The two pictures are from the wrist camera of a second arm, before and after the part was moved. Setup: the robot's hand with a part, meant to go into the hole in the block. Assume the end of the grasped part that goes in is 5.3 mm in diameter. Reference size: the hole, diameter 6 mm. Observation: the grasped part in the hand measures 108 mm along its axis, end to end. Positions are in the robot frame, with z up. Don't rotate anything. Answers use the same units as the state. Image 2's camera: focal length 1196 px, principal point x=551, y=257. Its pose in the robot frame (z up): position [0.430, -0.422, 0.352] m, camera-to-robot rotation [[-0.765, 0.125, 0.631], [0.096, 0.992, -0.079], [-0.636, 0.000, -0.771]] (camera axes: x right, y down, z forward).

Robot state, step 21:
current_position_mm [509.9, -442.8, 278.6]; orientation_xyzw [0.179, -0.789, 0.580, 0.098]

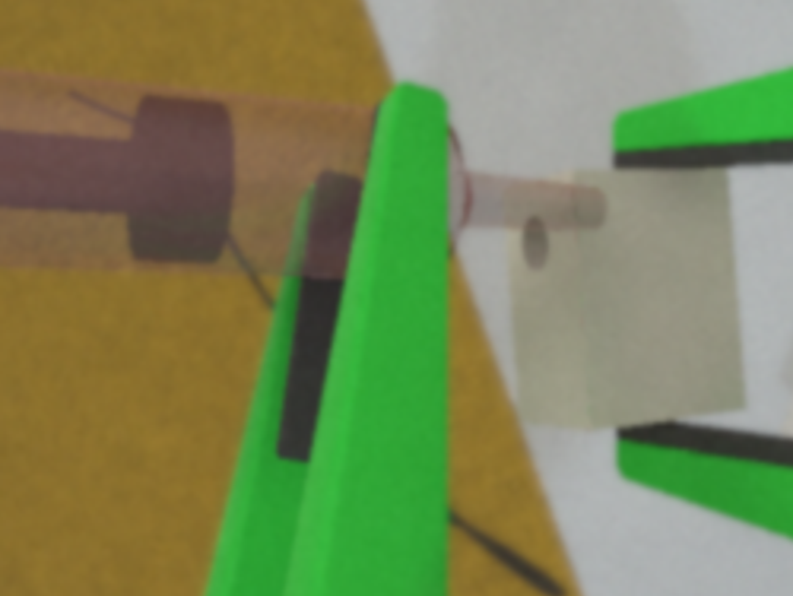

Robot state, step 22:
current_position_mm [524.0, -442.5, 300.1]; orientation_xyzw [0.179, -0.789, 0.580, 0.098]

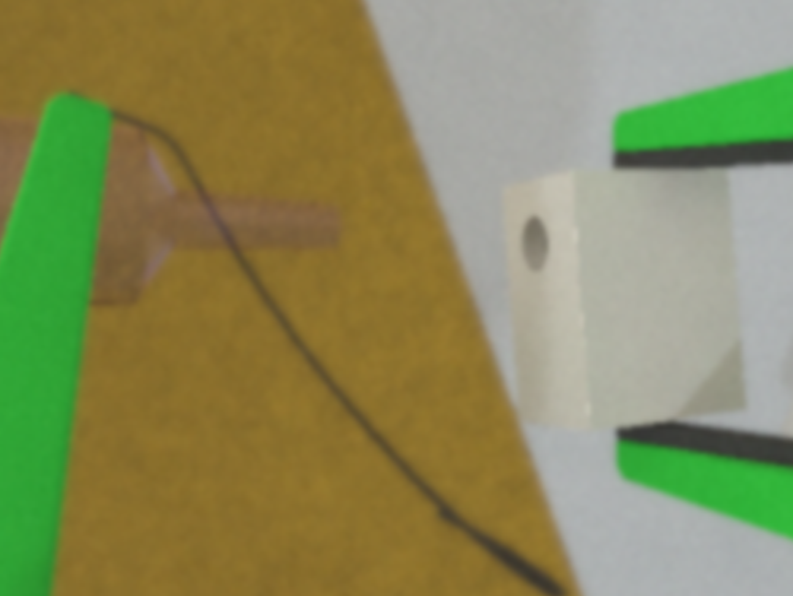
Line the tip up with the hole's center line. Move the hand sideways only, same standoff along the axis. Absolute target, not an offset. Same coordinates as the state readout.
[531.7, -441.0, 297.1]

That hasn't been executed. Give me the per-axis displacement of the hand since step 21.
[14.1, 0.3, 21.5]
